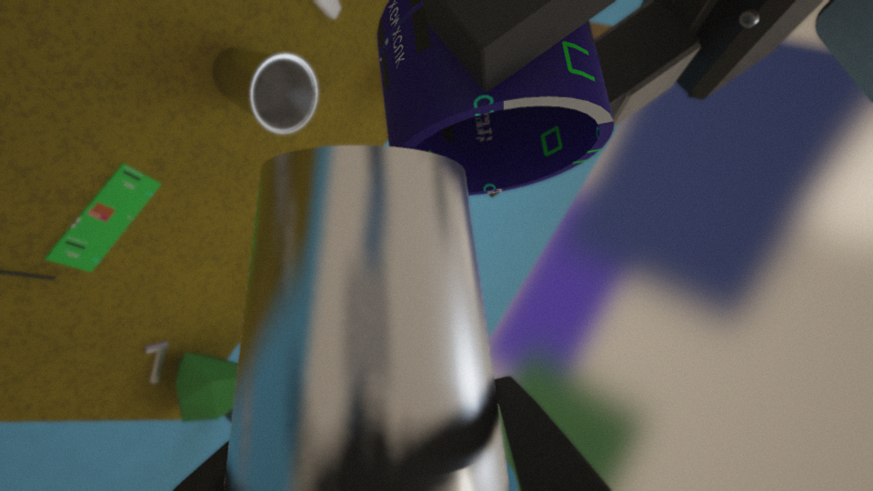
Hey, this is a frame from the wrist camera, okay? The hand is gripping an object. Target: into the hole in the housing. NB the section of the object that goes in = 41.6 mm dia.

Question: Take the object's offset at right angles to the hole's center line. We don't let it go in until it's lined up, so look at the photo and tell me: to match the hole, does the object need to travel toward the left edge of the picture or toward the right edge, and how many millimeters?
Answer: Toward the right edge, 31 mm
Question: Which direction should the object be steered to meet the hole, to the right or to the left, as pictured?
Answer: It should be steered to the right.
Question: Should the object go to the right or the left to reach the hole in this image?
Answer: The right
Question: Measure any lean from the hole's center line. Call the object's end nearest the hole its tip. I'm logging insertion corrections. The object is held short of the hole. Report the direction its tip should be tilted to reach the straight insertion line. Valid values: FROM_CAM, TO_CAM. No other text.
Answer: FROM_CAM
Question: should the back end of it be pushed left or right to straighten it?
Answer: right
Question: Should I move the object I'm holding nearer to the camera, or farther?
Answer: I should move it farther.
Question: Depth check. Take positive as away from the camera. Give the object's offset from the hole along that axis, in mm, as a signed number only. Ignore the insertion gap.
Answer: -16
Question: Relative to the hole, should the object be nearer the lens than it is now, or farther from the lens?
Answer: Farther
